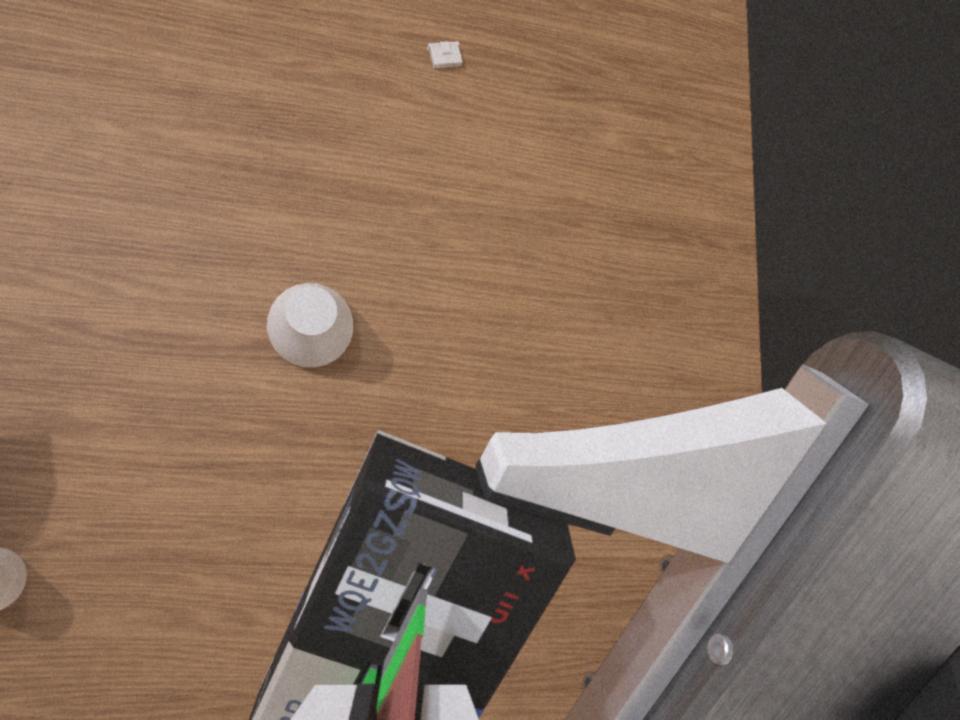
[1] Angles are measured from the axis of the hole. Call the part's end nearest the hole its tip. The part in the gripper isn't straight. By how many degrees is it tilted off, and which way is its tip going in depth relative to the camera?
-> 6°, tip away from the camera
